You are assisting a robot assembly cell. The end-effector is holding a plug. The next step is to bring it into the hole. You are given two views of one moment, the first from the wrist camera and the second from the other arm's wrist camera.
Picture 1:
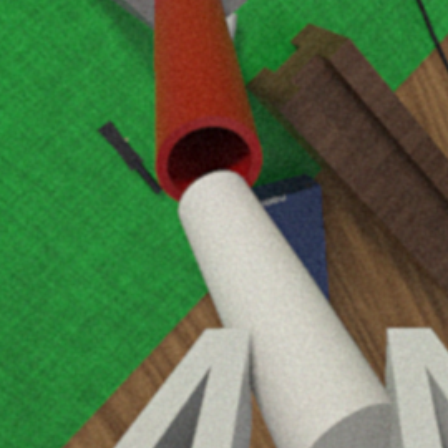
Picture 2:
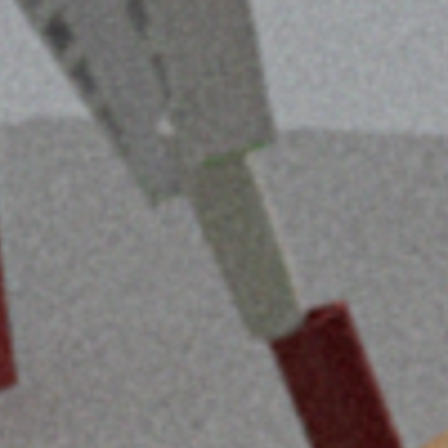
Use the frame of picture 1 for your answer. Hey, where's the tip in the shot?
[213, 201]

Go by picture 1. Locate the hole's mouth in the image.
[209, 163]

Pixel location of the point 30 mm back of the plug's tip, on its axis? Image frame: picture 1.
[307, 374]

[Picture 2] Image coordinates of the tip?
[276, 322]

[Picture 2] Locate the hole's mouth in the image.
[305, 318]

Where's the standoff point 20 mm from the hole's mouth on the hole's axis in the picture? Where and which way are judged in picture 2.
[261, 208]

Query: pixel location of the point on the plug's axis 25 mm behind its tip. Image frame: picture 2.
[226, 193]

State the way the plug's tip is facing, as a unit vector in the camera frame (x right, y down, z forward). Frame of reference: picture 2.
[0.27, 0.85, 0.45]

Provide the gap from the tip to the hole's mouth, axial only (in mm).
1.6 mm

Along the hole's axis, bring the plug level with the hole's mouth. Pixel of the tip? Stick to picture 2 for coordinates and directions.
[280, 331]

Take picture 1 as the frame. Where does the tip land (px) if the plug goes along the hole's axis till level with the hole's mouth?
[212, 194]

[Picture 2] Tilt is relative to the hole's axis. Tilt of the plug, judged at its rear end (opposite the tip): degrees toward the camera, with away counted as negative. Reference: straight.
17°

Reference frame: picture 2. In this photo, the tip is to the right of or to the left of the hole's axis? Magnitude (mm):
Left, 4.7 mm

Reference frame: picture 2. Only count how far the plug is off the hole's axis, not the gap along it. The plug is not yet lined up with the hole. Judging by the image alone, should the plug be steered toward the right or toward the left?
Toward the right

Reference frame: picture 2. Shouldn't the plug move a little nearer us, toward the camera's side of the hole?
No

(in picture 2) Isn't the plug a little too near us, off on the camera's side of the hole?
Yes
